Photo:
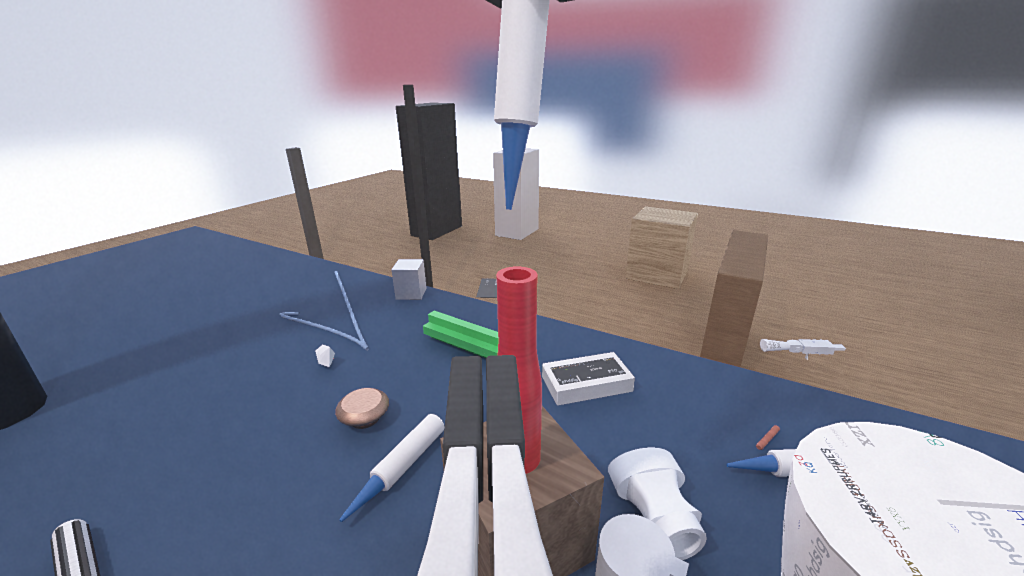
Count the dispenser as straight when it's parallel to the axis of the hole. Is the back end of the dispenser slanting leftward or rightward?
It slants rightward.
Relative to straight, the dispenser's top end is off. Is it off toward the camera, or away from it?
away
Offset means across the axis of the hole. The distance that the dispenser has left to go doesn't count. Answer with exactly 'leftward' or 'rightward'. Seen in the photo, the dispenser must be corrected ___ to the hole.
rightward
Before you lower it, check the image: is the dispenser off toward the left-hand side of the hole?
Yes
